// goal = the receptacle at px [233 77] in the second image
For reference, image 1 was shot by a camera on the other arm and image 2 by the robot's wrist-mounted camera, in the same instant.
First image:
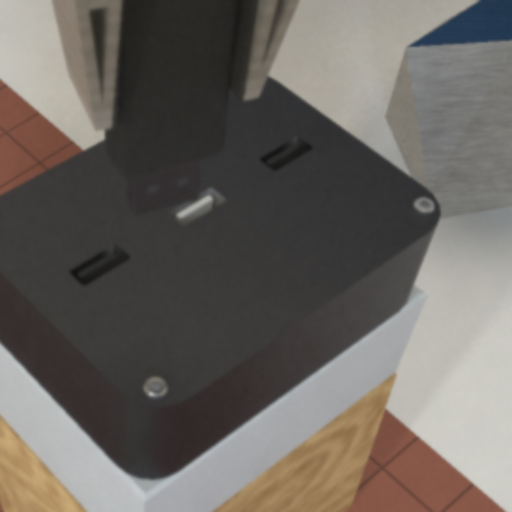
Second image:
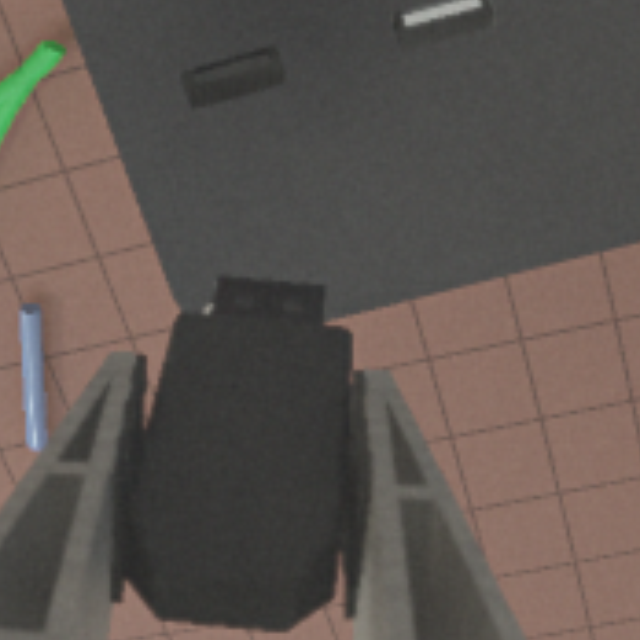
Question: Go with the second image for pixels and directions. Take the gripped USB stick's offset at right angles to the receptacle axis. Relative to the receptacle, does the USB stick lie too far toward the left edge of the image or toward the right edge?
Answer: It lies too far toward the right edge.

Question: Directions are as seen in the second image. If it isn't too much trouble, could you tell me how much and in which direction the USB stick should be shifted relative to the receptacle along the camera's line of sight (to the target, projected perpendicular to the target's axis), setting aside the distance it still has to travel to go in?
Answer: 14.5 mm toward the camera

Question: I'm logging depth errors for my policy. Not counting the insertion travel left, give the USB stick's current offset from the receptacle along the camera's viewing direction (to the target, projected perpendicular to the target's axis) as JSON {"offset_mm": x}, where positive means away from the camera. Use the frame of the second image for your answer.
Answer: {"offset_mm": 14.5}

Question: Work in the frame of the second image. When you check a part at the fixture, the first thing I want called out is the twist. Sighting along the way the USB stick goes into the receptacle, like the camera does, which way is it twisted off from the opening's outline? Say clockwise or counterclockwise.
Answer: clockwise

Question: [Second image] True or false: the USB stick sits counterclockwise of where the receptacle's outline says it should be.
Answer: False.

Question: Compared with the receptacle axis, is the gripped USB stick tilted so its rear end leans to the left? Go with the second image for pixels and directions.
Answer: Yes

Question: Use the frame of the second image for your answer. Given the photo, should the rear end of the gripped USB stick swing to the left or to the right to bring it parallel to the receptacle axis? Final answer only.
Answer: Right

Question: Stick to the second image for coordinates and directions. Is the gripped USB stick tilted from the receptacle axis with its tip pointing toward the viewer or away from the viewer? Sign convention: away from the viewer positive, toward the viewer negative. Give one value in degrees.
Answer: -2

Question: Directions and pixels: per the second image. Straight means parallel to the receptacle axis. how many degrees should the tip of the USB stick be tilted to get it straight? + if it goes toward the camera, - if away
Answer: -2°
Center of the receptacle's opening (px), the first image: (100, 264)
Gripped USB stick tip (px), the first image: (162, 199)
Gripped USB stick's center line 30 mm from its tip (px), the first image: (167, 61)
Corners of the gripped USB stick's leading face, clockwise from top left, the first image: (125, 198), (189, 182), (199, 199), (134, 217)
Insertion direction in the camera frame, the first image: [-0.03, 0.59, 0.80]
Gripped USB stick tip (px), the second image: (270, 297)
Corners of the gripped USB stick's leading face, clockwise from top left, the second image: (217, 274), (326, 284), (323, 320), (215, 309)
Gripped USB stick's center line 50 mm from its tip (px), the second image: (225, 586)
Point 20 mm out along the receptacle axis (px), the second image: (225, 135)
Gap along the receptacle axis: 30.5 mm
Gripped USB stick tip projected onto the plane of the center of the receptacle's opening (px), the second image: (275, 188)
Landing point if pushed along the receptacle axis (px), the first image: (153, 309)
